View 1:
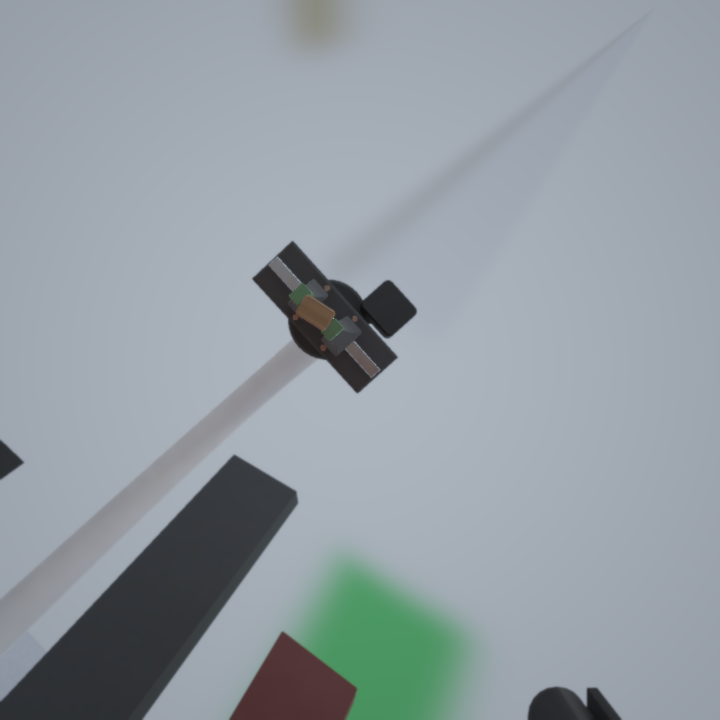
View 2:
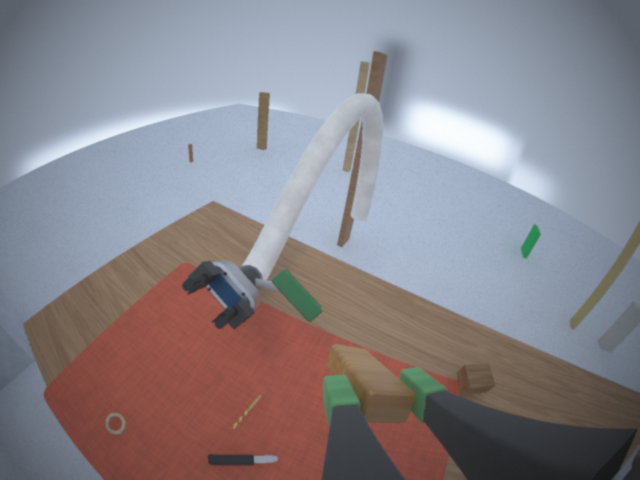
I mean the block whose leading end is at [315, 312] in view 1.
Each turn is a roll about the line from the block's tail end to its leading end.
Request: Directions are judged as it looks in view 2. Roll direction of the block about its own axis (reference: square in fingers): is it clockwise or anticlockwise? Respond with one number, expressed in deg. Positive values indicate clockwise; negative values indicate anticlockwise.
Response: 15
